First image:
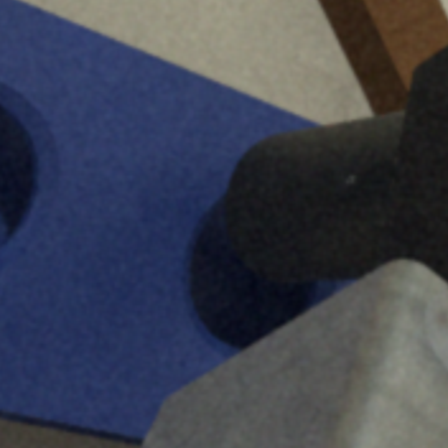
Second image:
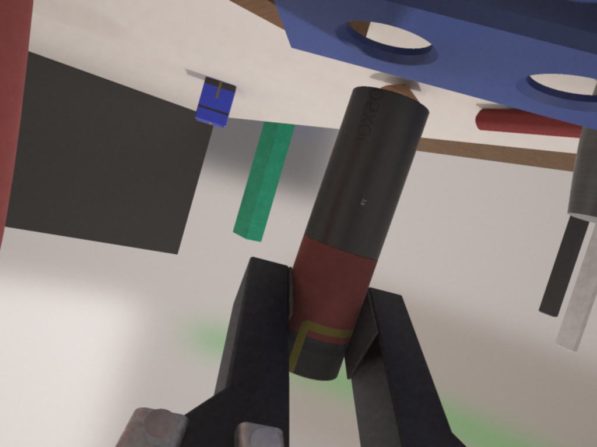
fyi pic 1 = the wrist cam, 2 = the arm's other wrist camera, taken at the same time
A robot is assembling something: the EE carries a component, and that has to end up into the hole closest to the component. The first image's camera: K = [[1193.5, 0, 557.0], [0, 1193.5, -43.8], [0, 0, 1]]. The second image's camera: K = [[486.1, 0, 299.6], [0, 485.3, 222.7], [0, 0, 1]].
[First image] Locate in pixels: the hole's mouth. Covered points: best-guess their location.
[263, 272]

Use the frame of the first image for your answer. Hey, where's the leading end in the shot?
[287, 206]

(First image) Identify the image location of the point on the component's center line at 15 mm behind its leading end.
[363, 198]

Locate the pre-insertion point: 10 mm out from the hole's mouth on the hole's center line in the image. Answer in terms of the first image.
[307, 268]

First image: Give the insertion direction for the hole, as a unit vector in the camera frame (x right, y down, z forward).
[-0.71, 0.23, 0.67]

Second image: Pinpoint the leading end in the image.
[391, 100]

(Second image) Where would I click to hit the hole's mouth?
[385, 44]

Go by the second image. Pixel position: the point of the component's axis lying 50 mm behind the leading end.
[321, 304]

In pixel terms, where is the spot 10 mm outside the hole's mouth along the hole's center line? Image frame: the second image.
[372, 90]

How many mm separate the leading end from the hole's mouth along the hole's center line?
9.7 mm

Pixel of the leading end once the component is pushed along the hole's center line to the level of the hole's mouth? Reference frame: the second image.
[403, 59]

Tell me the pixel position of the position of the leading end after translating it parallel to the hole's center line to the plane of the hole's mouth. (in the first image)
[246, 213]

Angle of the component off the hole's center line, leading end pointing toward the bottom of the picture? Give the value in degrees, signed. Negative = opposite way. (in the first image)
-1

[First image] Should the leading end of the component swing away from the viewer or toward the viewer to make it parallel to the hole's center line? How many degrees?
away, 2°

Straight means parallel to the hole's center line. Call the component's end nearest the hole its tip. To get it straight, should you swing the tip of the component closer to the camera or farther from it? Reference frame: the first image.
farther

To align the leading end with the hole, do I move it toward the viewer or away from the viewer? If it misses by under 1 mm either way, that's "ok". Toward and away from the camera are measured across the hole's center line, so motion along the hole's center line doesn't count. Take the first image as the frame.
away

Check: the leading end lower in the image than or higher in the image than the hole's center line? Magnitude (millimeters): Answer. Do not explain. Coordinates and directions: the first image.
higher, 7.7 mm

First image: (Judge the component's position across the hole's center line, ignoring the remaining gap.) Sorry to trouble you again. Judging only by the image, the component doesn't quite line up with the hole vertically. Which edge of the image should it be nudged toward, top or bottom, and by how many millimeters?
Bottom, 7.7 mm

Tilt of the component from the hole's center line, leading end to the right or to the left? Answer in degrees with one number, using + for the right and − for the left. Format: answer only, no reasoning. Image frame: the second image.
2
